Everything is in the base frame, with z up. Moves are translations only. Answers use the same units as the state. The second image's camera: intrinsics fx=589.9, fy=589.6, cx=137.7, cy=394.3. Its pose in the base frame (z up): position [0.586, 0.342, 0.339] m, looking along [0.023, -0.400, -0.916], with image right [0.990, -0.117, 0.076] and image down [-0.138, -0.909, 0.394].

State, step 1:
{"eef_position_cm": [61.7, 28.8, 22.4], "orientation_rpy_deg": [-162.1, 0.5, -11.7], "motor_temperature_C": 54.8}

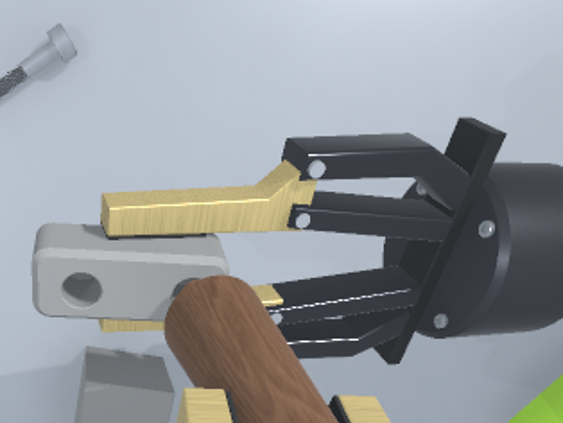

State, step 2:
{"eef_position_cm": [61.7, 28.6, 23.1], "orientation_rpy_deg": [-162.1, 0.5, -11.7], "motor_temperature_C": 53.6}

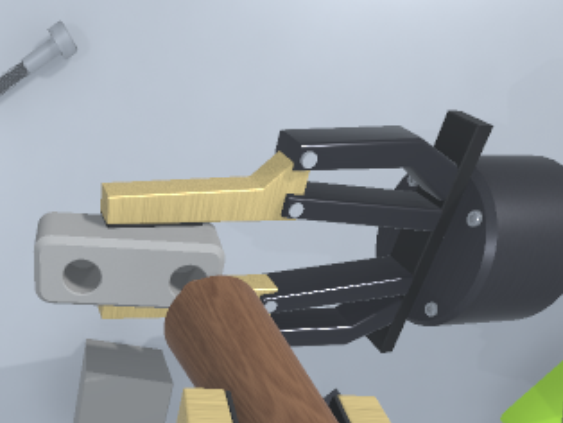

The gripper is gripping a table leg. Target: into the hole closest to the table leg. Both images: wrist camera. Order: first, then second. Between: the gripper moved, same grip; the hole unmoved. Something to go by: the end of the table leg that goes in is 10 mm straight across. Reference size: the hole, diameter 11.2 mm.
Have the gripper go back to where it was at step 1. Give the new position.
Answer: [61.7, 28.8, 22.4]

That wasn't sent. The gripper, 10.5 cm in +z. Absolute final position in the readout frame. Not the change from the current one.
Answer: [61.7, 28.6, 33.6]
